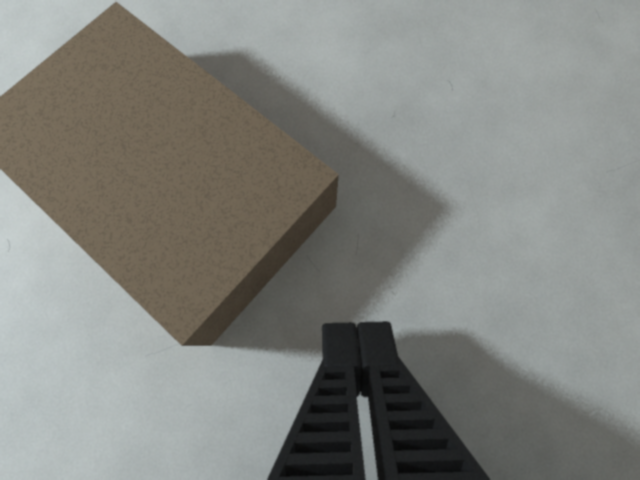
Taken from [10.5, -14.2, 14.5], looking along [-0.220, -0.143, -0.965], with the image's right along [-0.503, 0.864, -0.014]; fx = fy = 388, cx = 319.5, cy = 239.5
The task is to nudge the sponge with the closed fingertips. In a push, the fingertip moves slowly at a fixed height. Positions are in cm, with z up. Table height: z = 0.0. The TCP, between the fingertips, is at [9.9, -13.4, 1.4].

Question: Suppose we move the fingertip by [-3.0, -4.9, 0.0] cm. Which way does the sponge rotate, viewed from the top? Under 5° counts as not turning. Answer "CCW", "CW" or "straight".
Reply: CCW

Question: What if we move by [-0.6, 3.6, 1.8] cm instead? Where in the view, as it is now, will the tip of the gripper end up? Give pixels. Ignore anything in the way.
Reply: [487, 387]

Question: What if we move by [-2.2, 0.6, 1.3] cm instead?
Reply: [413, 282]
